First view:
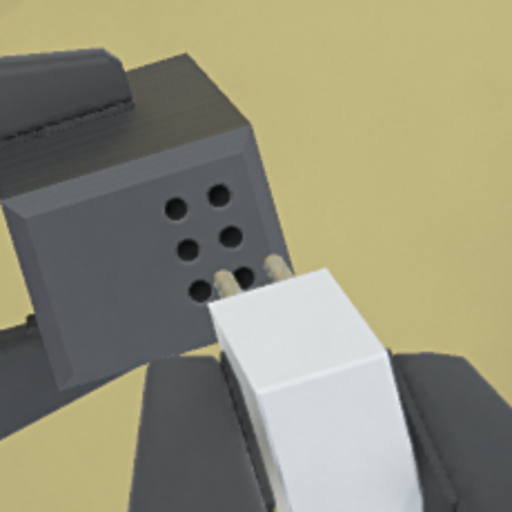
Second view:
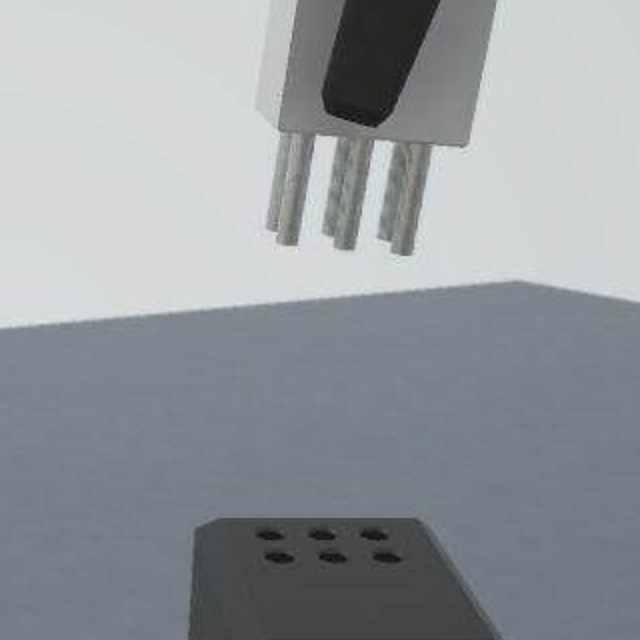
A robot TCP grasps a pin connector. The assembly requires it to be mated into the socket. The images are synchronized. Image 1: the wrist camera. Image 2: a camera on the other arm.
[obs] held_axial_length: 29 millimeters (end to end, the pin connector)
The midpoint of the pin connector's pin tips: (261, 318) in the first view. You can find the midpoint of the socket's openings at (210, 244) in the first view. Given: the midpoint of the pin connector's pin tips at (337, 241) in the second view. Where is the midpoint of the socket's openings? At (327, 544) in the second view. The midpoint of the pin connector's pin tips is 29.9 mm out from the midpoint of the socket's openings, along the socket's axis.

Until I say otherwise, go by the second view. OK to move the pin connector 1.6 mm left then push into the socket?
No. That move goes the wrong way. Swing the pin connector's rear end 5° left, pivoting on its tip. Shift the pin connector 1.6 mm right. Then guide it straight in.

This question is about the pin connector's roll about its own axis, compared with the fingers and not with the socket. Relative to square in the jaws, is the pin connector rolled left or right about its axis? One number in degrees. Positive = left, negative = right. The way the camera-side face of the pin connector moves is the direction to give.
-16
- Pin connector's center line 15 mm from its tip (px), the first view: (301, 386)
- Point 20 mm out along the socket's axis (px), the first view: (246, 301)
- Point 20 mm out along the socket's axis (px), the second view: (346, 346)
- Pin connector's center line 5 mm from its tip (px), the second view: (347, 186)
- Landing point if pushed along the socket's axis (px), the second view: (310, 544)
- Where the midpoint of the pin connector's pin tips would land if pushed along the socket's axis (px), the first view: (205, 231)
